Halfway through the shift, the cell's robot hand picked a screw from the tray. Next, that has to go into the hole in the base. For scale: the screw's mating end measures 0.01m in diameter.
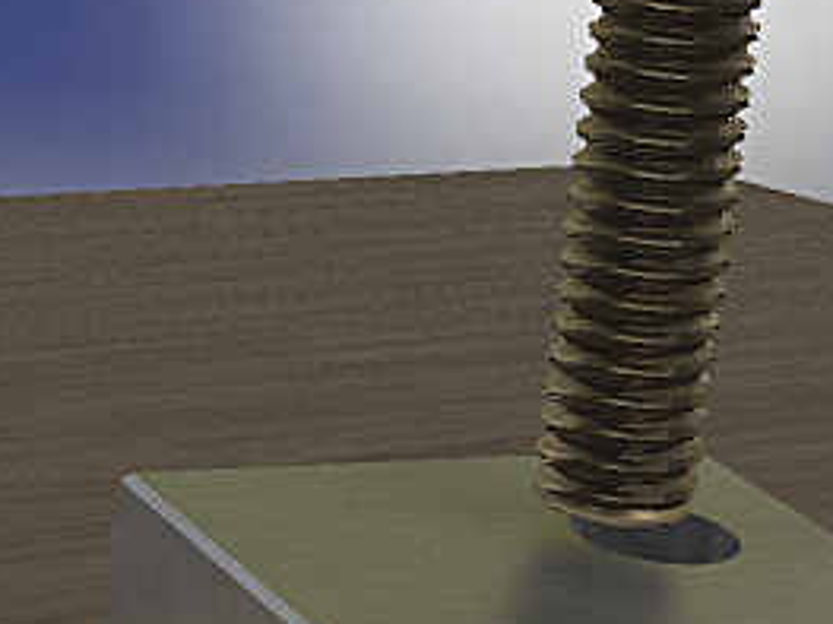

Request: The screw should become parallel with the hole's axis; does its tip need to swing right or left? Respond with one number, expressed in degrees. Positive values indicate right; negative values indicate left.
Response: -1
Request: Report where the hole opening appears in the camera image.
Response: (654, 532)
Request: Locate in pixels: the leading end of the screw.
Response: (612, 500)
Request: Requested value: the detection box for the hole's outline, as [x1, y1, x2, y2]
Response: [569, 502, 741, 564]
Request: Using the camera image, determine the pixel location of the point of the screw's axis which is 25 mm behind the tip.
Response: (665, 92)
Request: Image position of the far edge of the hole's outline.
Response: (658, 505)
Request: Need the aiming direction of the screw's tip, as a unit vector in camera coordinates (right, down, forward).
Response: [-0.08, 0.96, 0.26]
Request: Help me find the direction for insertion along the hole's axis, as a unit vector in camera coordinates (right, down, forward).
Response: [-0.10, 0.96, 0.26]
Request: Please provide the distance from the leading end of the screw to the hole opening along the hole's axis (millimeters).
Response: 2 mm
